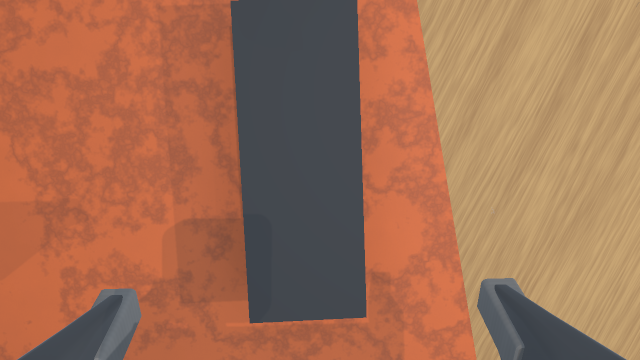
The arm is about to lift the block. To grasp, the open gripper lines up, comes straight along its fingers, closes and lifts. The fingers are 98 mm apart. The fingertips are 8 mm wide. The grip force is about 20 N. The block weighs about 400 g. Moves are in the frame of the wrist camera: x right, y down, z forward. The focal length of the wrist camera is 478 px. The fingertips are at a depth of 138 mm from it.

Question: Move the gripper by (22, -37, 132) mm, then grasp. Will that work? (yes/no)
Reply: no
